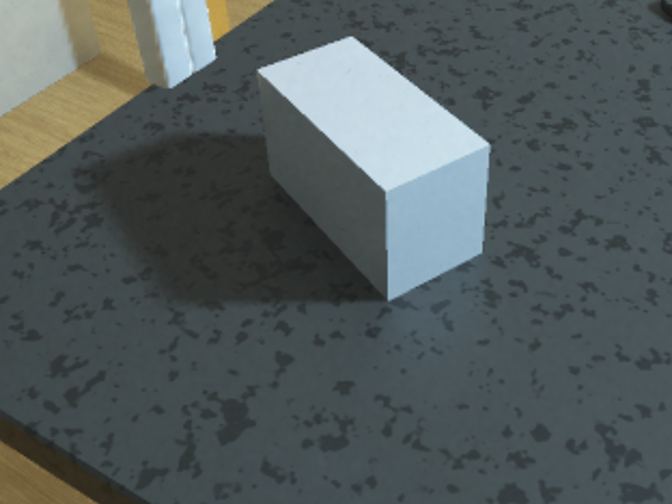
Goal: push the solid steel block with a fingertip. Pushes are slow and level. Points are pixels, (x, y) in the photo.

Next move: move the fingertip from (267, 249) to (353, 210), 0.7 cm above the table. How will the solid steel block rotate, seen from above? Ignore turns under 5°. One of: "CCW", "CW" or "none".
none
